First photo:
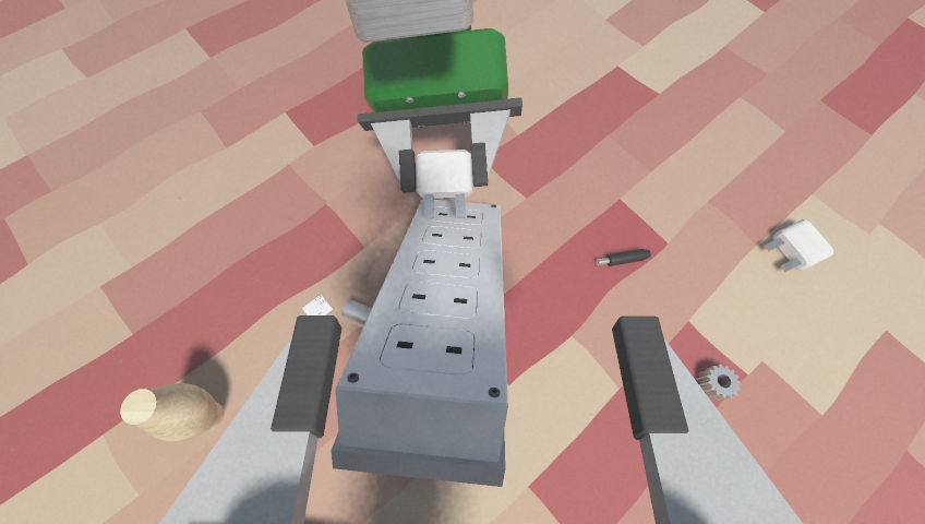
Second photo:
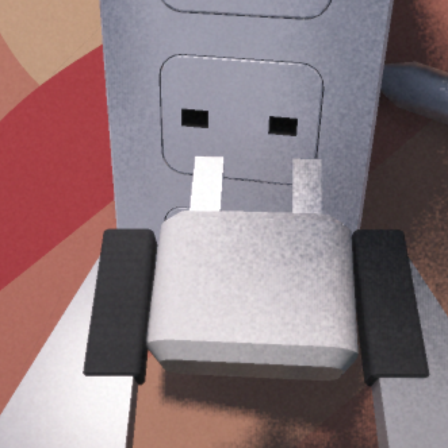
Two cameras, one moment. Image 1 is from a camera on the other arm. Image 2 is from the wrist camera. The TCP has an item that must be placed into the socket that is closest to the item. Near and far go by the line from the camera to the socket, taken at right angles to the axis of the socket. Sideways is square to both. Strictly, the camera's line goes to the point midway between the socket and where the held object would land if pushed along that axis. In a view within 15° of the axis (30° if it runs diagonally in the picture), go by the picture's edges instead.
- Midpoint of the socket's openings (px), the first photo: (452, 236)
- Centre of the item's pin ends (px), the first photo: (444, 218)
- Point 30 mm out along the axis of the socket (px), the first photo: (455, 195)
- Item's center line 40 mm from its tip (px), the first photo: (444, 162)
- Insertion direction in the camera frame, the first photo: [-0.07, 0.88, 0.47]
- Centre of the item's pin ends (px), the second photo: (258, 160)
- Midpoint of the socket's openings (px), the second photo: (238, 122)
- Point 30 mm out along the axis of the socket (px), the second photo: (211, 173)
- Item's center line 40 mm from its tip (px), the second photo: (251, 336)
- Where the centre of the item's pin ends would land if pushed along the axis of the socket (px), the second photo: (264, 142)
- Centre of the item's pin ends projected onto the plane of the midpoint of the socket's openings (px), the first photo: (443, 233)

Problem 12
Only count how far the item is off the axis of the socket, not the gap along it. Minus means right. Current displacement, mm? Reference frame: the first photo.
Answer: 6.4 mm

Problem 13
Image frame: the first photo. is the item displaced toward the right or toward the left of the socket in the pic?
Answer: toward the left

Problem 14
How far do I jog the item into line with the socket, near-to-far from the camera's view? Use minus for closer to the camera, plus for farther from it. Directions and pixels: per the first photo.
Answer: -5.1 mm

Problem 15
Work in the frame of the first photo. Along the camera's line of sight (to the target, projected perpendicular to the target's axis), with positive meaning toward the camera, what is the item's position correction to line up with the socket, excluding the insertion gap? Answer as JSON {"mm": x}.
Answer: {"mm": 5.1}

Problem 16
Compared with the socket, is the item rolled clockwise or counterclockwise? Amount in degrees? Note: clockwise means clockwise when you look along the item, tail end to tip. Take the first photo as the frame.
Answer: 0°

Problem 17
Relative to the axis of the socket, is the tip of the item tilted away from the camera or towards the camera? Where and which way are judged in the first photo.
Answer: Towards

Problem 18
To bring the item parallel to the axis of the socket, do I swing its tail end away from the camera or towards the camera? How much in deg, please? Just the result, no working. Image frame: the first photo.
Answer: Towards, 35°

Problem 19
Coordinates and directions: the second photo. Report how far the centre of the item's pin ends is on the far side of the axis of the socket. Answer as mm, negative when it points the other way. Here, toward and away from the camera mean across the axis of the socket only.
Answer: 2.2
